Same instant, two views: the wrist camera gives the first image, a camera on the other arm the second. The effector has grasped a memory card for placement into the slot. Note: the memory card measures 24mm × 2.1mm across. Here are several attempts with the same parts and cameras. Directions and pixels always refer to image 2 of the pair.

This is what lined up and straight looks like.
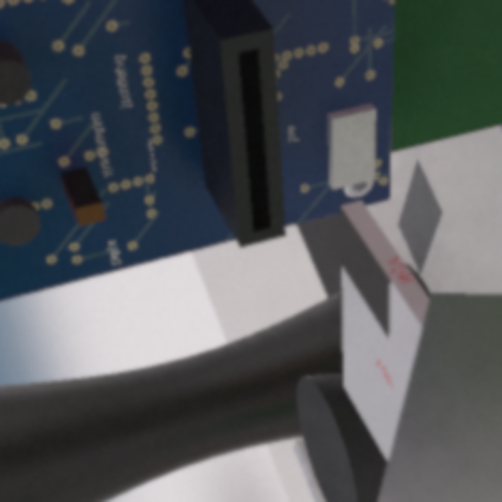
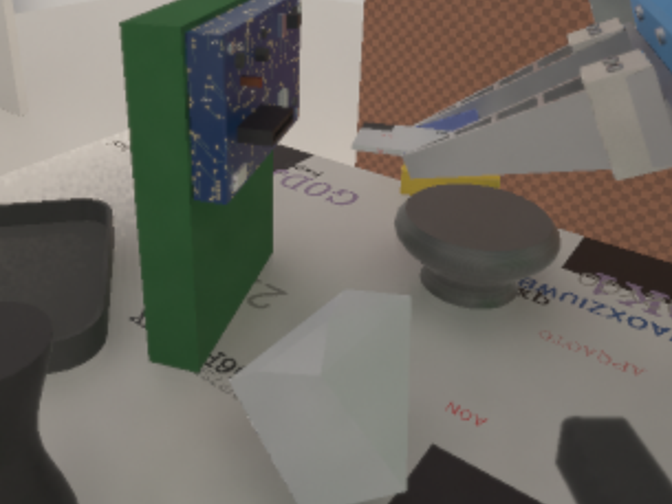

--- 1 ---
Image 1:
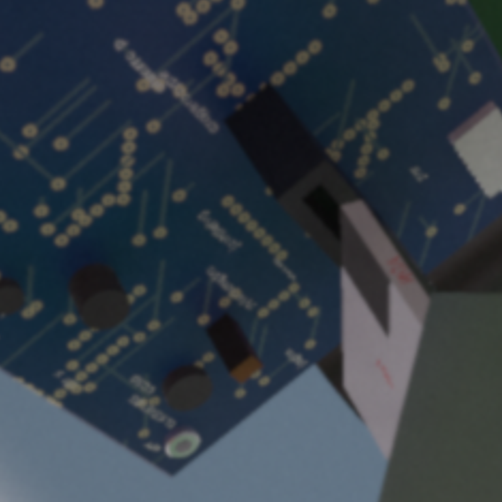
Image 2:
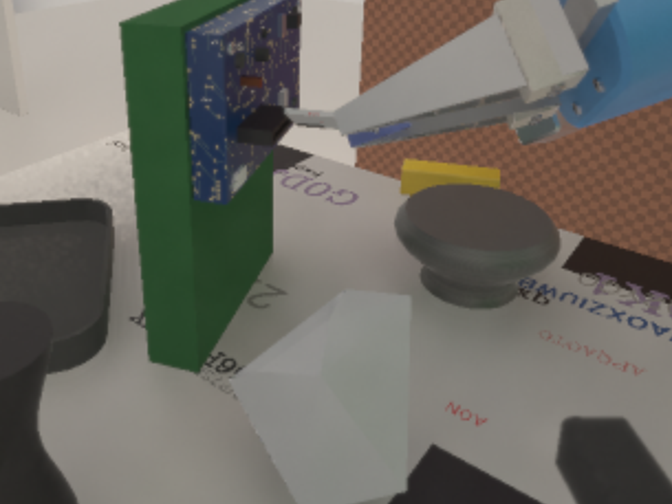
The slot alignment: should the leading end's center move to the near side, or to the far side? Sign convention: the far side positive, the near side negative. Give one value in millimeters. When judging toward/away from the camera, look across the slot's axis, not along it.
1

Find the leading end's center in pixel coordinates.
(291, 117)

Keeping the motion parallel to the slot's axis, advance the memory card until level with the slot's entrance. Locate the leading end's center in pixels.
(283, 116)

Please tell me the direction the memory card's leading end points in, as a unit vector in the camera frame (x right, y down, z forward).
[-0.96, -0.09, 0.26]

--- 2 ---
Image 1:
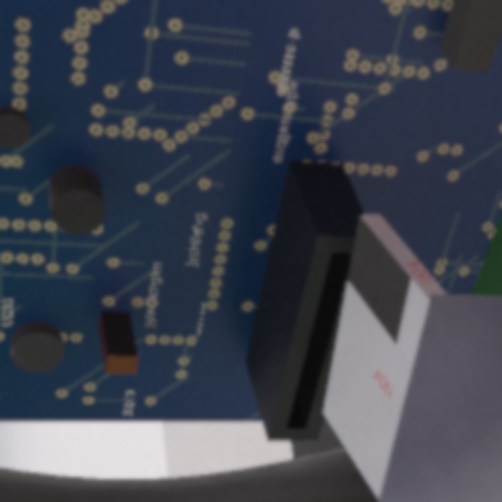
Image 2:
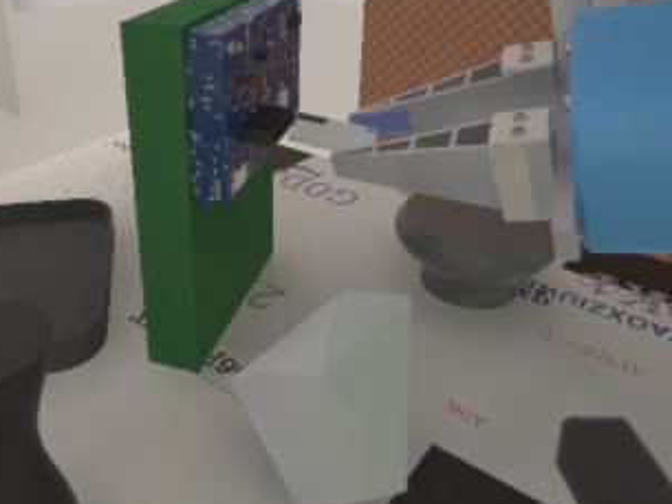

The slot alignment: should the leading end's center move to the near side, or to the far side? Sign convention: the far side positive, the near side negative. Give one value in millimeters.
-6

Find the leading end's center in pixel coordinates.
(293, 125)

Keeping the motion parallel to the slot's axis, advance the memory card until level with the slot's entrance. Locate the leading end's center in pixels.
(287, 124)

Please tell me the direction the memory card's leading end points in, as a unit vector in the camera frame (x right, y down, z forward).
[-0.96, -0.22, 0.15]
